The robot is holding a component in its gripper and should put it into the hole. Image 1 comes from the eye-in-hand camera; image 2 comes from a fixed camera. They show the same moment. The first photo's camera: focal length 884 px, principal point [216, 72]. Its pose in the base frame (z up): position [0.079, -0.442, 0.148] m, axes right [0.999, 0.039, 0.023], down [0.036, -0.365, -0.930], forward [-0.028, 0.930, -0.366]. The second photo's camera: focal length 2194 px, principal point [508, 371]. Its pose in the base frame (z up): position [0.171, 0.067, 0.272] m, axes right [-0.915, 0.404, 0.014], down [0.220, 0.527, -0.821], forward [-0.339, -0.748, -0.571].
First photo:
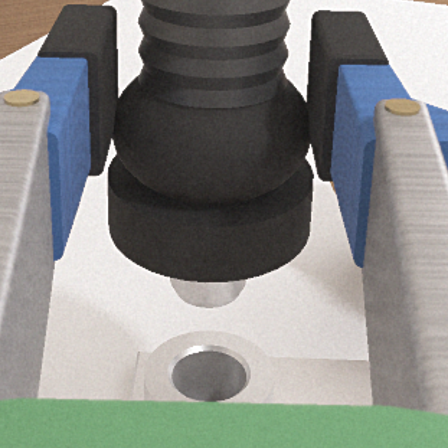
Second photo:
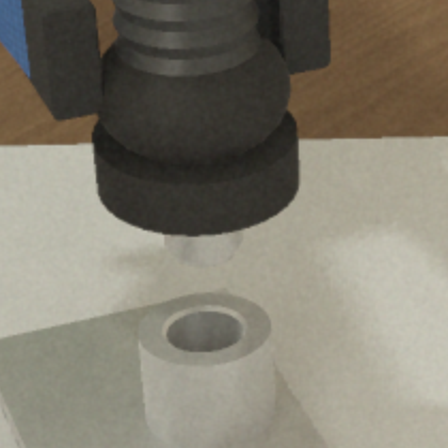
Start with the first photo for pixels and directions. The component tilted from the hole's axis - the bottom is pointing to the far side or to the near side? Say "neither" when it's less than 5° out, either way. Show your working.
Bottom at [208, 288]
50 mm back along its center line: [213, 52]
If it were straight, that would be at [213, 52]
The difference has a component of 0.0 px to the far side
At about 1.94 px/mm, that's 0.0 / 1.94 = 0.0 mm
Its back end leans asin(0.0 / 50) = 0° that way
Answer: neither
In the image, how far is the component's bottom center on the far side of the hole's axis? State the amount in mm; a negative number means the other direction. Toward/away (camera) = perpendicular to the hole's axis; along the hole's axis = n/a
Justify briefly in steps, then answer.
The first photo: bottom at [208, 288], hole at [209, 372]
The second photo: bottom at [204, 250], hole at [204, 328]
Let g be the gap along the axis, d the offset away from the first photo's camera, and s the offset to the right in the first photo
s ≈ -0.6 mm
In the first photo it looks 15.9 mm out along the axis: 0.76 g + 0.65 d = 15.9
In the second photo it looks 15.4 mm out along the axis: 0.83 g - 0.53 d - 0.16 s = 15.4
Solving: g = 19.5 mm, d = 1.7 mm
Answer: 1.7
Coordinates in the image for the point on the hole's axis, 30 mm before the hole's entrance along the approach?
[212, 247]
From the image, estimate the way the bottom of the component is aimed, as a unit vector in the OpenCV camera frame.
[-0.02, 0.93, 0.37]
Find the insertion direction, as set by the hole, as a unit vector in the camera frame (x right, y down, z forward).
[-0.02, 0.93, 0.37]
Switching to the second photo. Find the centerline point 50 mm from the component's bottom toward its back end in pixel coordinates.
[186, 18]
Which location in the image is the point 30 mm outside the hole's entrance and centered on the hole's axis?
[194, 200]
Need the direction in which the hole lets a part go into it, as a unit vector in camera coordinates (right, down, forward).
[-0.01, 0.82, 0.57]
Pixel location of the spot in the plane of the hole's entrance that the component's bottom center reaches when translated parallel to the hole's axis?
[210, 331]
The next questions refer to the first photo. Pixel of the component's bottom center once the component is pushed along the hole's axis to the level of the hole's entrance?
[206, 366]
